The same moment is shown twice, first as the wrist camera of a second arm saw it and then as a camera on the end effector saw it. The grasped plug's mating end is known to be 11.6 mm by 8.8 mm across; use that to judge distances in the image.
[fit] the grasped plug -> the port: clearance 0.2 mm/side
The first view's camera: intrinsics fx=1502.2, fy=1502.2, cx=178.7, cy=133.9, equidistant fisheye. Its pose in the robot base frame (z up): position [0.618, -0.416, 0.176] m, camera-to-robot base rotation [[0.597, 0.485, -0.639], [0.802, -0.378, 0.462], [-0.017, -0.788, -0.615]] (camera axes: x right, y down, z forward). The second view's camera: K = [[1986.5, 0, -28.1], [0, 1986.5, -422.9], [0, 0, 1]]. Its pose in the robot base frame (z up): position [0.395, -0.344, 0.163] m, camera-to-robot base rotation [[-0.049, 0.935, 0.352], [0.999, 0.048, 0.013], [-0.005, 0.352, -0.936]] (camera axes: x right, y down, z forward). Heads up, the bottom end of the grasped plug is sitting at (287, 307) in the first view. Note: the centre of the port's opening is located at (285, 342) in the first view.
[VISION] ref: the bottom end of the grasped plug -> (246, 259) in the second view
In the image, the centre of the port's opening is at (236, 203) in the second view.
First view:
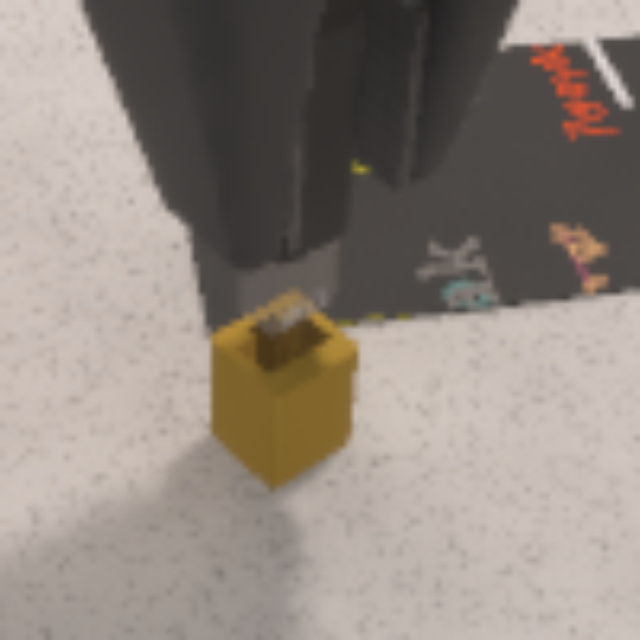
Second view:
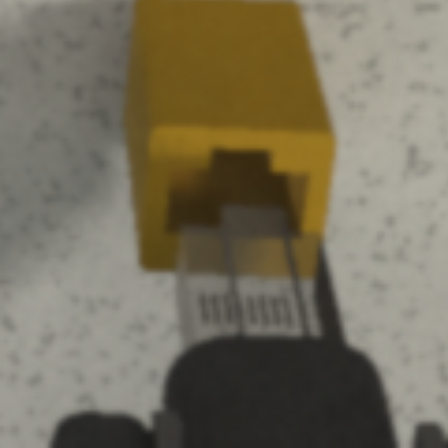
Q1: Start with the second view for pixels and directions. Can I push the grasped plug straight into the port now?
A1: Yes. It's lined up and straight, so guide it straight in.
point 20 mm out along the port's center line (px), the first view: (289, 239)
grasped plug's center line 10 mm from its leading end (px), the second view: (262, 345)
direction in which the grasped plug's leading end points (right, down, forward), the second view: [0.01, -0.36, 0.93]
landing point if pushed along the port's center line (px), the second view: (236, 204)
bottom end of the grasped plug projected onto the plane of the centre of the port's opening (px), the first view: (285, 342)
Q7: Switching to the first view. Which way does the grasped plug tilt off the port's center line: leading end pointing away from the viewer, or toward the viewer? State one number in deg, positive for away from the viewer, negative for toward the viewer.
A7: 0
